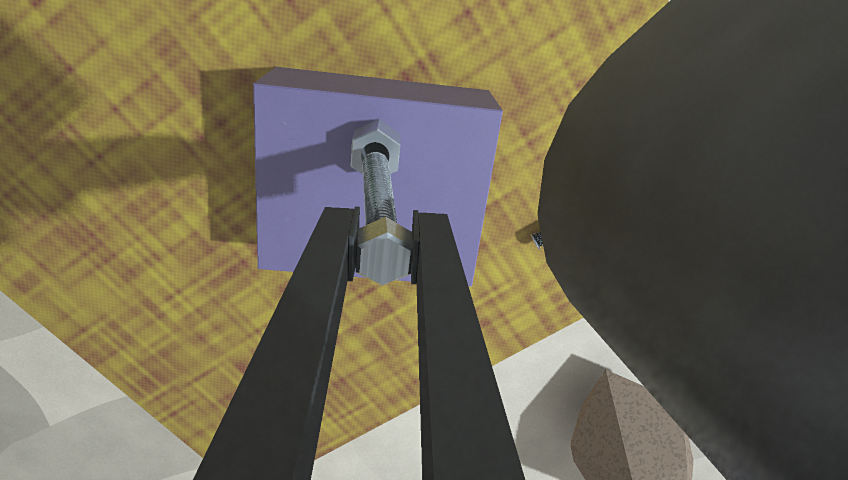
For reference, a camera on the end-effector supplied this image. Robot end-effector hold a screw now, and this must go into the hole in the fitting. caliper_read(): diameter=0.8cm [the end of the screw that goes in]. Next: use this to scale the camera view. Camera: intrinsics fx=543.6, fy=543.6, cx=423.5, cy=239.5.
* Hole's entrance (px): (375,156)
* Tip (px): (375,163)
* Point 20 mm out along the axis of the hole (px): (371,177)
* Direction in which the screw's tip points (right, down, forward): [-0.11, -0.53, 0.84]
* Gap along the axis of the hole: 4.5 mm
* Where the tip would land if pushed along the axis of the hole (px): (376,158)
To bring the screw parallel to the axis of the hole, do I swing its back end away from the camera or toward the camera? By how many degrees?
Toward, 5 deg
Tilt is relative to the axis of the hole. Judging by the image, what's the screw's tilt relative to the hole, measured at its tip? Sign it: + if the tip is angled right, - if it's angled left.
-6°
